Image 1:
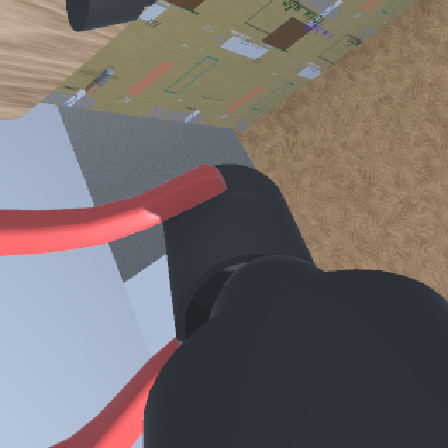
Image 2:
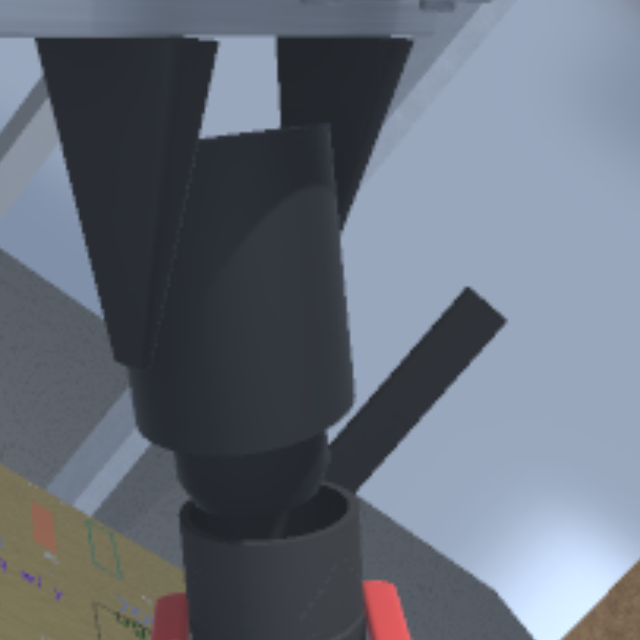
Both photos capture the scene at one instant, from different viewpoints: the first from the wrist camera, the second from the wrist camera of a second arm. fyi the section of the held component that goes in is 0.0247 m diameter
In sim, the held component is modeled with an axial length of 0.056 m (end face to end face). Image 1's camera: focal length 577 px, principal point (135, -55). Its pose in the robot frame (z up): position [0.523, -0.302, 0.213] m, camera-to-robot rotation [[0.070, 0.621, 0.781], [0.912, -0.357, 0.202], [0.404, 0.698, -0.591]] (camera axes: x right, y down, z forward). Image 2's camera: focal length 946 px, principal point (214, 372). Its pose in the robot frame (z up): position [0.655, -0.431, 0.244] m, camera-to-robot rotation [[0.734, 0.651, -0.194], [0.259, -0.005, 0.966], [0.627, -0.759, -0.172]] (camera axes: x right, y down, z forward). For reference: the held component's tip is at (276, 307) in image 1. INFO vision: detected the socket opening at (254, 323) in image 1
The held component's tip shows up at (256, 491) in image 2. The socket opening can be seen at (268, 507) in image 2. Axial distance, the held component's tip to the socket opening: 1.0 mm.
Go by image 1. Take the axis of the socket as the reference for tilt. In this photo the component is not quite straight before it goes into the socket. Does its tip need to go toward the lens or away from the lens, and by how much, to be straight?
Toward the lens, 2°
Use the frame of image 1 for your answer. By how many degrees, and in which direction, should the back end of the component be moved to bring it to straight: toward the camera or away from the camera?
2°, away from the camera
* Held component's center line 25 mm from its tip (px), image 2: (237, 342)
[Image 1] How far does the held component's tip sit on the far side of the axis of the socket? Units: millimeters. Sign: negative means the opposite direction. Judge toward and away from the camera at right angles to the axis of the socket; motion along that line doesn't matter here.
-3.0
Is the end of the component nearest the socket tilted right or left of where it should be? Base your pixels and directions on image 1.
right
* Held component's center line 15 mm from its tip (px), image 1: (299, 385)
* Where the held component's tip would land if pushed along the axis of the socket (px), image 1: (275, 302)
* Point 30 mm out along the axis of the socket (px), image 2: (254, 320)
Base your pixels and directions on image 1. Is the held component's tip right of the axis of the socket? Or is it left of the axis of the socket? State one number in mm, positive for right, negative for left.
+4.5
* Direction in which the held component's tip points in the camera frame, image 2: [0.13, 0.96, 0.25]
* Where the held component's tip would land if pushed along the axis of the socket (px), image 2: (256, 496)
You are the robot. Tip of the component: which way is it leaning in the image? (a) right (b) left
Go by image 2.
a
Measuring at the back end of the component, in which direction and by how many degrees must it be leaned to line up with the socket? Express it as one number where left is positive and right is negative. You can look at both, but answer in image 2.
-3°
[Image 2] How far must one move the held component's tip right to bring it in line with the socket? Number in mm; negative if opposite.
+1.8
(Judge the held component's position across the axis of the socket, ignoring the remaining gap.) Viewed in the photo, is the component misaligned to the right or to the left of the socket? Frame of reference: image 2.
Left
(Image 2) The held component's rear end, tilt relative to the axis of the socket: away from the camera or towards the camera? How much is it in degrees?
1 degree towards
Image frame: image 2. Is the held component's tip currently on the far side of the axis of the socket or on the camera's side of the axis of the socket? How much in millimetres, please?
5.1 mm to the far side
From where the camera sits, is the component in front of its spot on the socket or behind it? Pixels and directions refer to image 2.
behind
